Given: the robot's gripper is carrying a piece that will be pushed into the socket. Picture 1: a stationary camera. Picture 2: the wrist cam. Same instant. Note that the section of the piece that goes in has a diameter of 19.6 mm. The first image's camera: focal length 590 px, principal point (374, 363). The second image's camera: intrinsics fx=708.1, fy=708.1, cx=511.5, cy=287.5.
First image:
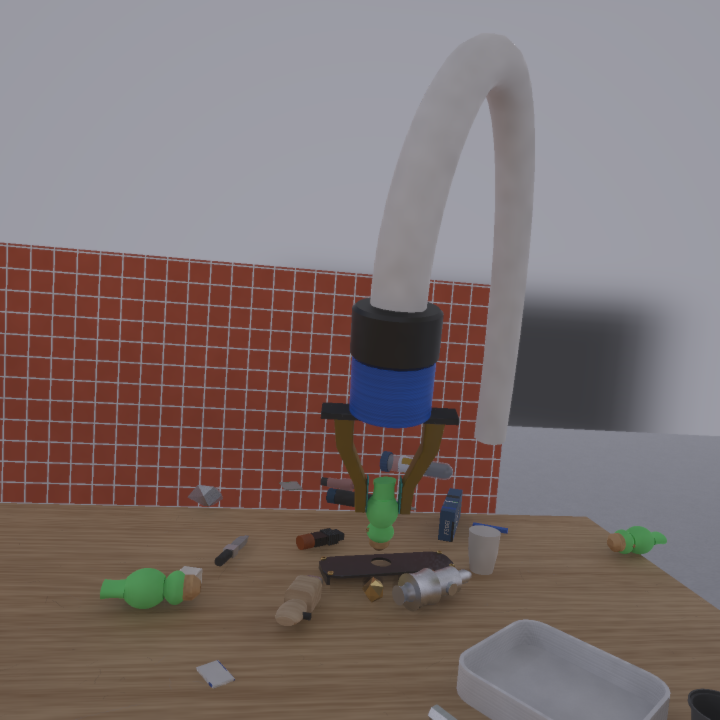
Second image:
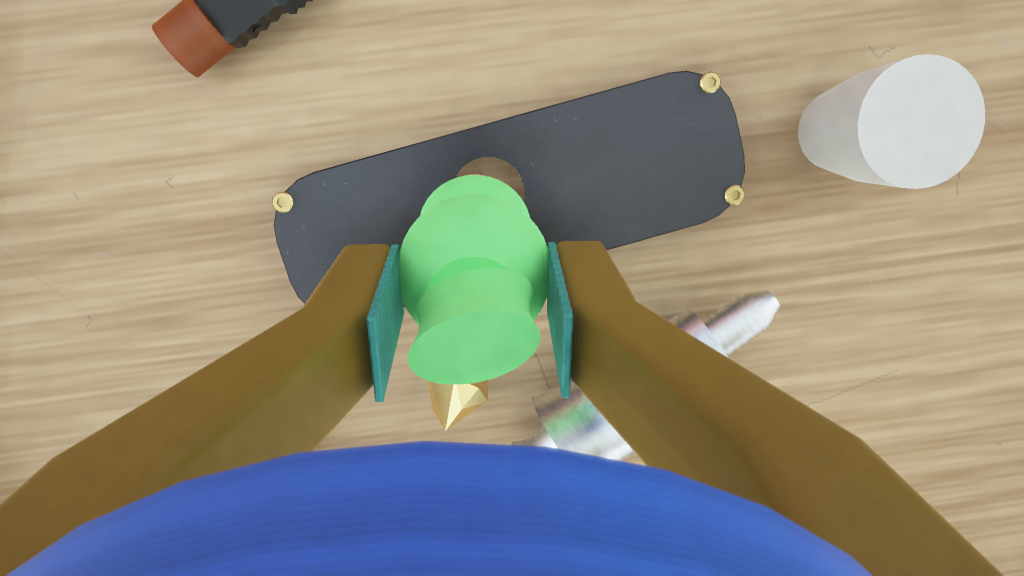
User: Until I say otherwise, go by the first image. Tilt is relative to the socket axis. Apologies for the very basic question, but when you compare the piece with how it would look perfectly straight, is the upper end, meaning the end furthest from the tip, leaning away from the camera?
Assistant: No

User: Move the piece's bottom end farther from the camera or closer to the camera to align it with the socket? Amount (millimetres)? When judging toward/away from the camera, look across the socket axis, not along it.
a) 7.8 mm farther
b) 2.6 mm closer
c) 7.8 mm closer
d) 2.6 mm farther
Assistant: d

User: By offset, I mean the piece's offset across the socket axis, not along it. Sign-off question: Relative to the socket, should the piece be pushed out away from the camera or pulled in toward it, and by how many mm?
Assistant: Out away from the camera, 2.6 mm

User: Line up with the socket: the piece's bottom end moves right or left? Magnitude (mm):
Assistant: Right, 3.5 mm
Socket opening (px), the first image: (381, 561)
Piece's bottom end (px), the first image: (378, 547)
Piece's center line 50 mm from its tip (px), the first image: (382, 502)
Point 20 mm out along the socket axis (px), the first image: (382, 541)
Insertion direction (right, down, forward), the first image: [-0.08, 0.99, 0.09]
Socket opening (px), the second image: (488, 194)
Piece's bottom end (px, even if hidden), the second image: (475, 206)
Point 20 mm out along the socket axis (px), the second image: (490, 197)
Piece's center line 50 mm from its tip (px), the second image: (474, 288)
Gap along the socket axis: 14.8 mm
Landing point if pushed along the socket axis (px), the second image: (475, 202)
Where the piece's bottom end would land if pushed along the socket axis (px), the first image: (377, 562)

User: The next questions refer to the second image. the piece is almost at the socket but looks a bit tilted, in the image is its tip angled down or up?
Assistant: its tip is angled up.

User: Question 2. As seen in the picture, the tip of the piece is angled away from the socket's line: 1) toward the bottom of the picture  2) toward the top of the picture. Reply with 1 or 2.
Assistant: 2
